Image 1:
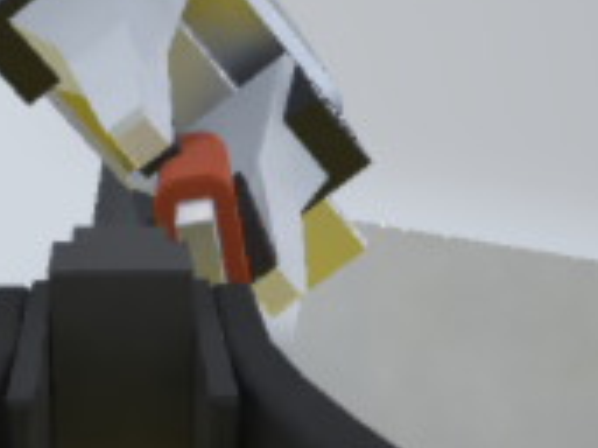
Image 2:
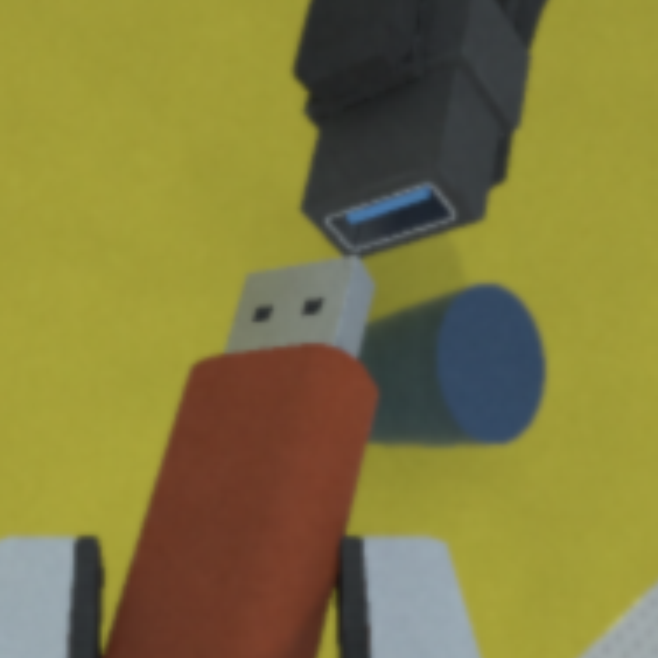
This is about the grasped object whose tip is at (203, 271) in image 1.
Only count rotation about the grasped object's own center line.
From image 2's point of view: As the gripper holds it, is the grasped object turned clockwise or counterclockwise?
Counterclockwise
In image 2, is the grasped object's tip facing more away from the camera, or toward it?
Away
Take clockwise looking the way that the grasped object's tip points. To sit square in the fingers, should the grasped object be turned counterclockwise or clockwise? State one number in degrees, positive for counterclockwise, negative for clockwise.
-29
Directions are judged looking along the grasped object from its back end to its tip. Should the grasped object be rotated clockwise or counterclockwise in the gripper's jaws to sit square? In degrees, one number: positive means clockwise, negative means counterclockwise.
29
